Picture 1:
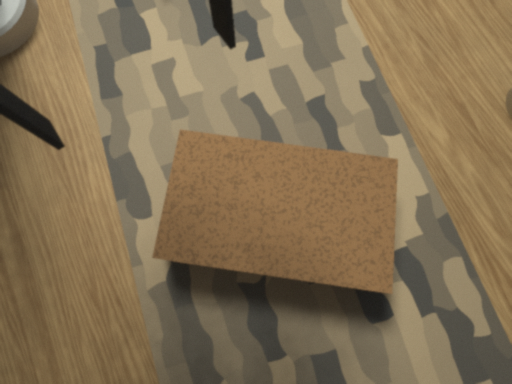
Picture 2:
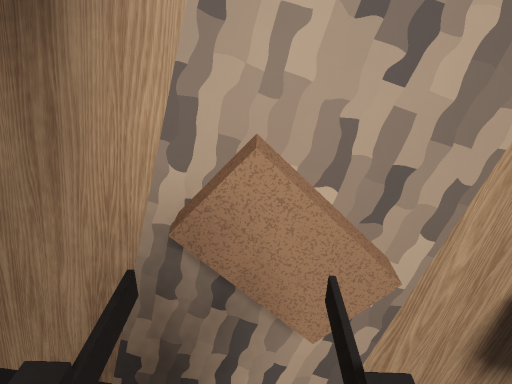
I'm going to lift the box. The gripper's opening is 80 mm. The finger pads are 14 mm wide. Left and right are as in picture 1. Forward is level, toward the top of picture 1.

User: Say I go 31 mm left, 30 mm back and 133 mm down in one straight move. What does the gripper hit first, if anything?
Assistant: The box
